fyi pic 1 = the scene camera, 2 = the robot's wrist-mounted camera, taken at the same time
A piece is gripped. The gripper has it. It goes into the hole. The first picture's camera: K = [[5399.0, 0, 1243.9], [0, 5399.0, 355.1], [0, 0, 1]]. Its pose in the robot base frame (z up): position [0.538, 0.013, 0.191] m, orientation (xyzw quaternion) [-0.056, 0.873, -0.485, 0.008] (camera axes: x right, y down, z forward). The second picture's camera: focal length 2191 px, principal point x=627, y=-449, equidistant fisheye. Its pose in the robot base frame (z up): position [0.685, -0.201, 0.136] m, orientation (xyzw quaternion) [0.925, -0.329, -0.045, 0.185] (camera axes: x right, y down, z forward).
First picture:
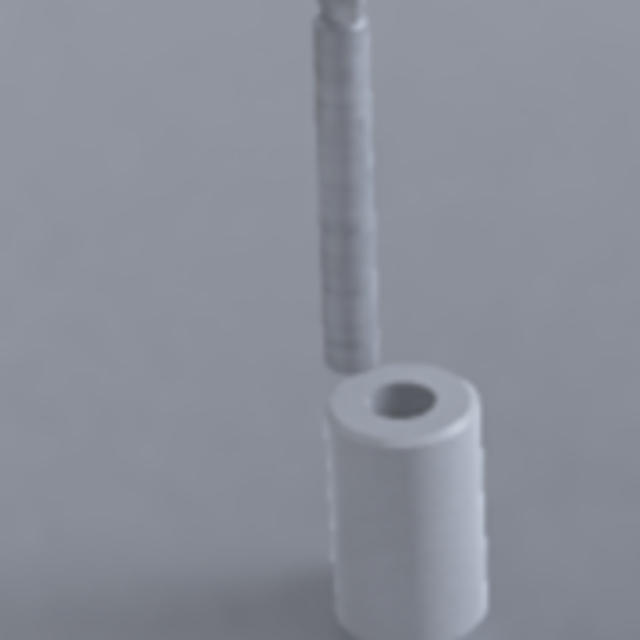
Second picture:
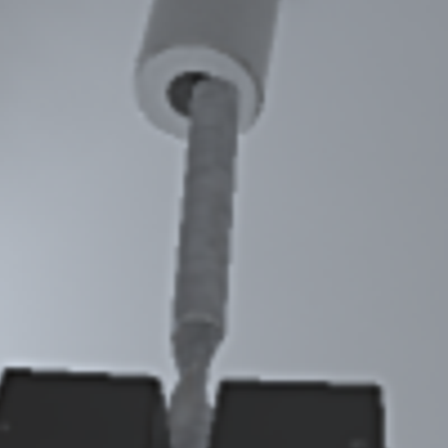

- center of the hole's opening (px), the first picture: x=401, y=400
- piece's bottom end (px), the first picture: x=351, y=365
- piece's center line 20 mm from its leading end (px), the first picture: x=341, y=58
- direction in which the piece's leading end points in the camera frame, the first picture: [-0.05, 0.89, 0.45]
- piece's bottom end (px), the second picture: x=216, y=92
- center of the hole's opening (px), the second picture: x=196, y=95
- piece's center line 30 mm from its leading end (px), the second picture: x=191, y=426
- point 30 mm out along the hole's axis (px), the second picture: x=133, y=397
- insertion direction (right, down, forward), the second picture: [-0.04, -0.37, 0.93]
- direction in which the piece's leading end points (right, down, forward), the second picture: [-0.10, -0.43, 0.90]
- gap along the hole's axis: 2.5 mm
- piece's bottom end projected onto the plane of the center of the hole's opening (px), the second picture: x=221, y=70
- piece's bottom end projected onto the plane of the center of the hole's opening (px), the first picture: x=353, y=400

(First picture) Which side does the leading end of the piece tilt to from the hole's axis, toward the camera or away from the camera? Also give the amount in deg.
toward, 5 deg

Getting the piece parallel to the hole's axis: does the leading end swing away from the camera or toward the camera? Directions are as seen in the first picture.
away

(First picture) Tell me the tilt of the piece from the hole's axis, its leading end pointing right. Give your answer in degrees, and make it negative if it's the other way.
-1

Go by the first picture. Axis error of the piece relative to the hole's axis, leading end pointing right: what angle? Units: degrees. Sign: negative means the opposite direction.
-1

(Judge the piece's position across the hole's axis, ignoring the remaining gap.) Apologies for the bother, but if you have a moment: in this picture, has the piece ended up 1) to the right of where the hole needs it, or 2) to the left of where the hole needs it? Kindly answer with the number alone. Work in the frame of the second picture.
1

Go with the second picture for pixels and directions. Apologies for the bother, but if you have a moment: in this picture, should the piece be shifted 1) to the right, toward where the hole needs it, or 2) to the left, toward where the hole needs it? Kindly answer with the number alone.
2
